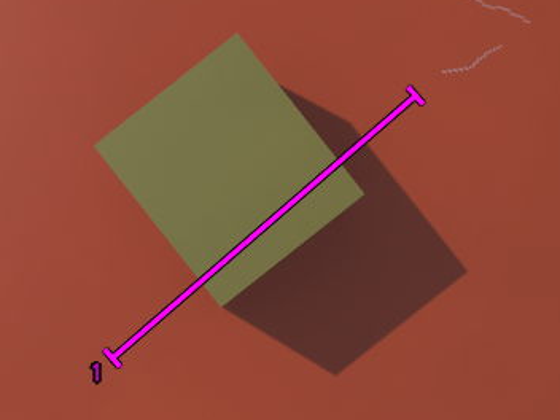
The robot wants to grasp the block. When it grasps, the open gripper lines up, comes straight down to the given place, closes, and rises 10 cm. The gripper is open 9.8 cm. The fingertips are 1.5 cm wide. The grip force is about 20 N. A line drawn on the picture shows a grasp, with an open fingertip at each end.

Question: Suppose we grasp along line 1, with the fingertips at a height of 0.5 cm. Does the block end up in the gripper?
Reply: Yes
